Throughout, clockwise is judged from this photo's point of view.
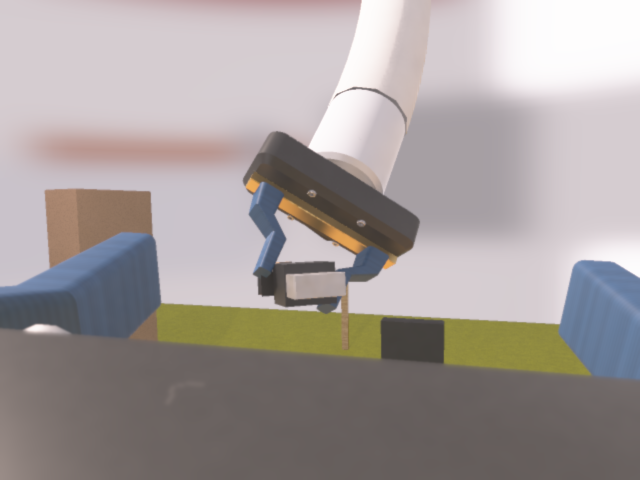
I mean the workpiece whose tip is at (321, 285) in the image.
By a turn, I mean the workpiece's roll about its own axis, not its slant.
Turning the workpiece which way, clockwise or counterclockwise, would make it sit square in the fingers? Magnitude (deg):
32° clockwise
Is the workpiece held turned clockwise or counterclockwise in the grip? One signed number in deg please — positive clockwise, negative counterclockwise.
-32
